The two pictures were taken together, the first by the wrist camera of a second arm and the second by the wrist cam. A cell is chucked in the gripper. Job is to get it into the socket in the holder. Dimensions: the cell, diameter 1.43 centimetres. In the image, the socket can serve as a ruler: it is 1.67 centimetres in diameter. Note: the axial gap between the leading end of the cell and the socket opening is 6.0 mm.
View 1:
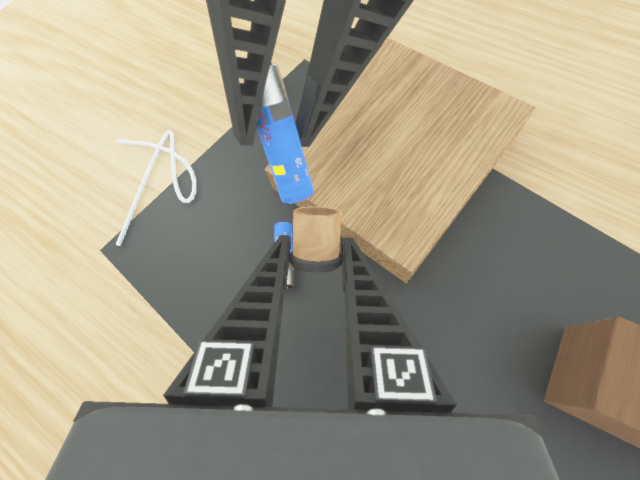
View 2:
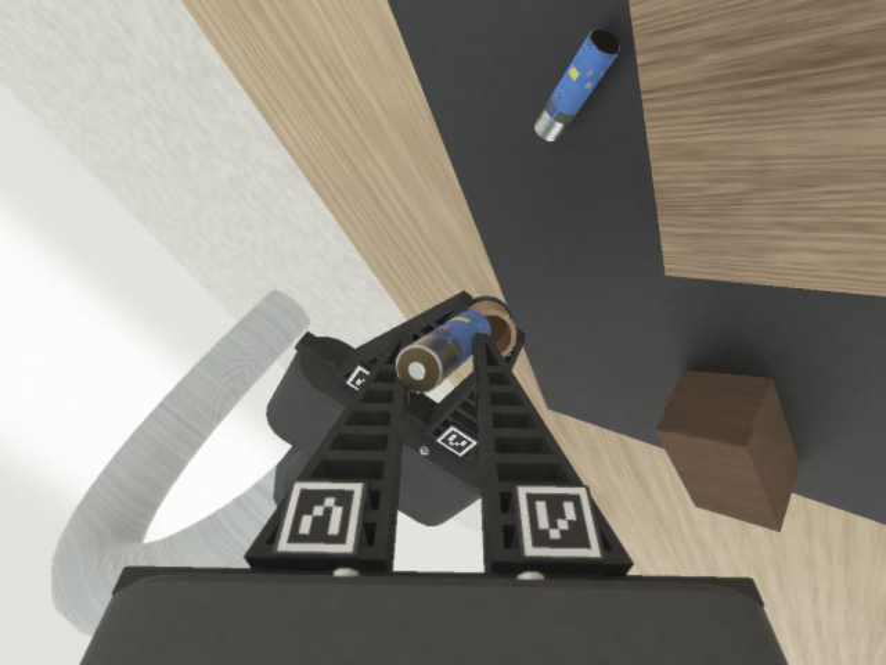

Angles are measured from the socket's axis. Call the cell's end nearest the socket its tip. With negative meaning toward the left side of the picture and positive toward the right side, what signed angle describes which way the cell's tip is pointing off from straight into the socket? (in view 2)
+21°

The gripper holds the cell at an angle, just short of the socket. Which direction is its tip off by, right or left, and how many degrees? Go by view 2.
Right, 21 degrees

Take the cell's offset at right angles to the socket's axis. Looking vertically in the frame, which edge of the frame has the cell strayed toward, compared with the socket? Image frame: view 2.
The top edge

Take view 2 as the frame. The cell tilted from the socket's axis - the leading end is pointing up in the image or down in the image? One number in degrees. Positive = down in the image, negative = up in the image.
0
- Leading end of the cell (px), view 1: (298, 196)
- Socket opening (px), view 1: (317, 211)
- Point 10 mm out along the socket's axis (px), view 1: (318, 187)
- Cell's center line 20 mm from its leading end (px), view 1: (283, 150)
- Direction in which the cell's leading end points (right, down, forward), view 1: [0.25, 0.85, 0.46]
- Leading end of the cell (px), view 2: (472, 329)
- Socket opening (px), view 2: (490, 335)
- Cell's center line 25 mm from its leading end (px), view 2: (449, 346)
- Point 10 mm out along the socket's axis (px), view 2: (492, 342)
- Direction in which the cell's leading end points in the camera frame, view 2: [0.36, -0.24, 0.90]
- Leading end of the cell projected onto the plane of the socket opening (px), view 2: (471, 325)
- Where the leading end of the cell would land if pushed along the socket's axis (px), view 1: (297, 210)
